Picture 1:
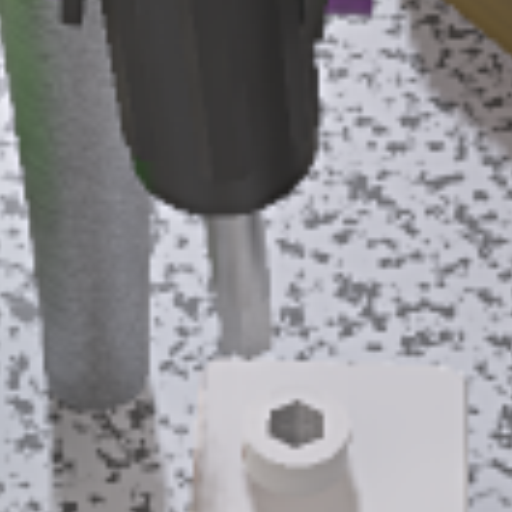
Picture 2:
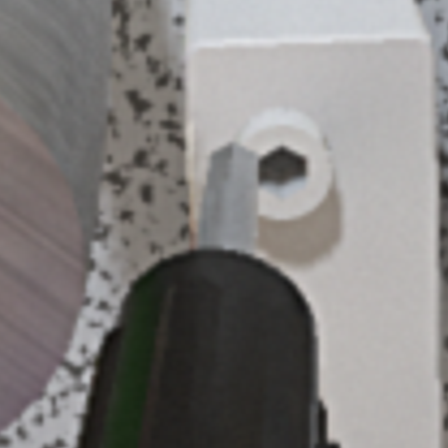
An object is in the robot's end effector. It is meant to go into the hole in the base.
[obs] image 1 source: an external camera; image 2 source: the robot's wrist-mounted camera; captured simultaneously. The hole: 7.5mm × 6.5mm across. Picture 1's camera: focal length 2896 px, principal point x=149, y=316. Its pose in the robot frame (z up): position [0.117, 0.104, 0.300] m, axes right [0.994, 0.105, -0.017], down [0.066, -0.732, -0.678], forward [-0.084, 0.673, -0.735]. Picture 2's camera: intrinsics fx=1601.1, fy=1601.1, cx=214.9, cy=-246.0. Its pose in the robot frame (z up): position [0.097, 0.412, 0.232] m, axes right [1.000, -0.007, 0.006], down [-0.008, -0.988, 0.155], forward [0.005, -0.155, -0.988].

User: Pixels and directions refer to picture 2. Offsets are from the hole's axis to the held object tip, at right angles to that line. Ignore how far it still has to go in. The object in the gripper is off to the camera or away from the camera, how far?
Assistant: To the camera, 5.3 mm.
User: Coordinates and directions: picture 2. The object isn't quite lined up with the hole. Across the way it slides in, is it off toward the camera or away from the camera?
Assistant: toward
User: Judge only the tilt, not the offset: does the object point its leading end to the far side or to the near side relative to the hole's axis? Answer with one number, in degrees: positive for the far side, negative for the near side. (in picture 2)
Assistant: -5
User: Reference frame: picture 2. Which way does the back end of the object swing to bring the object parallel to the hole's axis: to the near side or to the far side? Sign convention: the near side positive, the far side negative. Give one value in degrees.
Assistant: 5
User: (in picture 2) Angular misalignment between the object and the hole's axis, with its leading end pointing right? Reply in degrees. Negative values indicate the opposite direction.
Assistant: 5
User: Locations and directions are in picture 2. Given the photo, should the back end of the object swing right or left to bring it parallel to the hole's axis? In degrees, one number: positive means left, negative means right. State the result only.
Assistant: -5
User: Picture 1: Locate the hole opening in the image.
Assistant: x=296, y=424
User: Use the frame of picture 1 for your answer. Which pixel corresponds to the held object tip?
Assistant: x=248, y=340
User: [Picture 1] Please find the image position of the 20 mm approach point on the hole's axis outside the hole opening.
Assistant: x=299, y=308
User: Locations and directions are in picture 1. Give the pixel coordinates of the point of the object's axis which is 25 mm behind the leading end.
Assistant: x=231, y=203
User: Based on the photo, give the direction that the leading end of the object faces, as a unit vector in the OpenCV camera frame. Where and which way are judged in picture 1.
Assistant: [0.10, 0.61, 0.79]
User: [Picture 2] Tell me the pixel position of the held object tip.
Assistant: x=234, y=164
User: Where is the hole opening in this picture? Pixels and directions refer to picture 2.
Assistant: x=282, y=172
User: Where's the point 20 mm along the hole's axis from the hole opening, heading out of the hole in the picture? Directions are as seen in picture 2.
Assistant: x=290, y=244
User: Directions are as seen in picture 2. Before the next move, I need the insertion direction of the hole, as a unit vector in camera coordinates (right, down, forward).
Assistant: [-0.01, -0.16, 0.99]
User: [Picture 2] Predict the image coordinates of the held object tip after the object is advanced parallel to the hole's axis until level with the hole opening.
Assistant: x=233, y=136
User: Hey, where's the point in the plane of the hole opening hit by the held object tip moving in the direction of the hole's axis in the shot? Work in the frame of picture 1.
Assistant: x=247, y=389
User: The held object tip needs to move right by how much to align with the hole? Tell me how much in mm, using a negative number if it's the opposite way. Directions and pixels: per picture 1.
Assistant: 5.9
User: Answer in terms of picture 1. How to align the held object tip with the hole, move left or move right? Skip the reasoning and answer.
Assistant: Right
